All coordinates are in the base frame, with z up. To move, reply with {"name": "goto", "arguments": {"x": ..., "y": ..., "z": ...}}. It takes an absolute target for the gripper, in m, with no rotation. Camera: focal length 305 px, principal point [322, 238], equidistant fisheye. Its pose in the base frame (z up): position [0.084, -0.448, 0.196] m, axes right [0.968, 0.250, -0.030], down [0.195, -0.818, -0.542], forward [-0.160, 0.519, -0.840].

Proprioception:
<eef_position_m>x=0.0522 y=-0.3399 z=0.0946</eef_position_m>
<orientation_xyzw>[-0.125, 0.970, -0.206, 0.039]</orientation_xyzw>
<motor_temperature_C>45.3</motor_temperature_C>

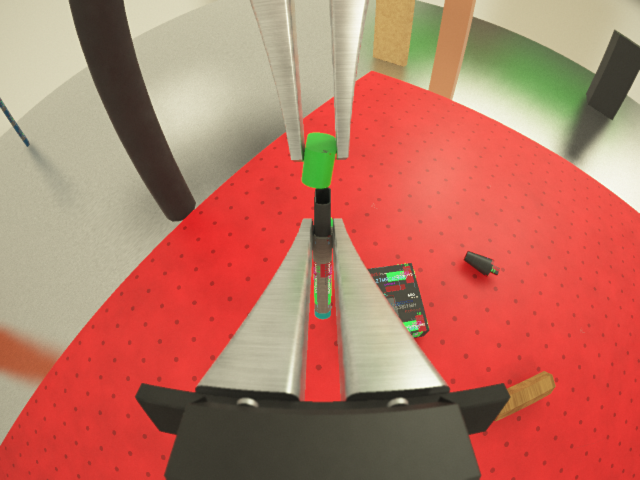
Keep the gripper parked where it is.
{"name": "goto", "arguments": {"x": 0.0522, "y": -0.3399, "z": 0.0946}}
